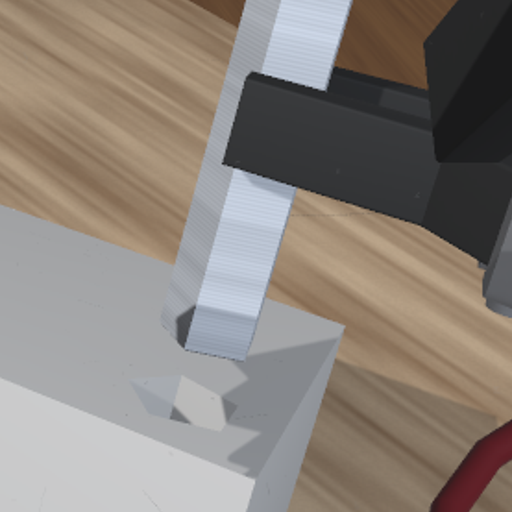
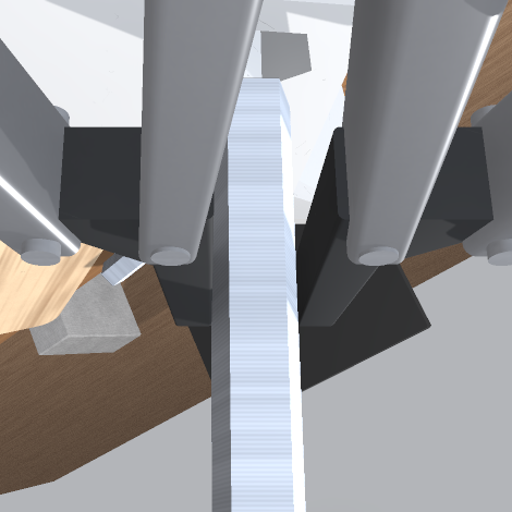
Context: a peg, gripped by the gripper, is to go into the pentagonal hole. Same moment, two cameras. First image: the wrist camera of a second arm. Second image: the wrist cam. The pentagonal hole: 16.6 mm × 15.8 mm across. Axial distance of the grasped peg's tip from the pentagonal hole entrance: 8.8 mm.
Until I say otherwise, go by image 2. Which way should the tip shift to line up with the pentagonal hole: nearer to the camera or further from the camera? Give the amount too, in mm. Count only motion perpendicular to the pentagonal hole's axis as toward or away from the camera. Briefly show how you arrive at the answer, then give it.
Image 2: tip at (251, 97), pentagonal hole at (270, 58)
Image 1: tip at (207, 339), pentagonal hole at (183, 400)
Let g be the gap along the axis, d the offset away from image 2's camera, and s the offset to the right in image 2
s ≈ -3.6 mm
In image 2 it looks 6.3 mm out along the axis: 0.79 g + 0.61 d + 0.01 s = 6.3
In image 1 it looks 1.0 mm across the axis (right is positive): -1.0 d + 0.01 s = 1.0
Solving: g = 8.8 mm, d = -1.0 mm
Answer: 1.0 mm further
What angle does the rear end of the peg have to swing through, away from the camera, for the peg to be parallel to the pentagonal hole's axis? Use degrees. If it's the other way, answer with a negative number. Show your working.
If it were straight, the peg would be seen about 55° from end-on
It's seen about 55° from end-on
Its rear end leans 55 - 55 = 0°
Answer: 0
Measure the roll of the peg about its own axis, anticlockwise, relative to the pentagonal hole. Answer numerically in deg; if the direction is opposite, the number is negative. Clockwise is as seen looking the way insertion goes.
6
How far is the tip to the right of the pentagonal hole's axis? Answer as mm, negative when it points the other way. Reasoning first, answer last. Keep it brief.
Tip at (251, 97), pentagonal hole at (270, 58)
Gap along the axis ≈ 8.8 mm
Pushed straight in, it lands at (250, 55)
Its miss has a component of 20.0 px to the left
Scale that way ≈ 5.55 px/mm
Offset = 20.0 / 5.55 = 3.6 mm
Answer: -3.6
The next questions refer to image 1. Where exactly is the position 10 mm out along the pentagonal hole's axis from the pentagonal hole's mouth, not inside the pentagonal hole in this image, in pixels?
(200, 338)
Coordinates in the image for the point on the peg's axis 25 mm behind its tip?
(252, 179)
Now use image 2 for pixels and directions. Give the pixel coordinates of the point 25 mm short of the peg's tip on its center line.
(253, 226)
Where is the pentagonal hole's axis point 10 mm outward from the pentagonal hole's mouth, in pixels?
(271, 105)
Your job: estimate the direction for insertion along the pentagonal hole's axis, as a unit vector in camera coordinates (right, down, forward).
[0.00, -0.95, 0.30]
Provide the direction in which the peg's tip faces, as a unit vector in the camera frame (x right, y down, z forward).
[0.00, -0.95, 0.30]
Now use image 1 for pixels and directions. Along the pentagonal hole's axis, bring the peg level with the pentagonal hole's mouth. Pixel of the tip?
(192, 392)
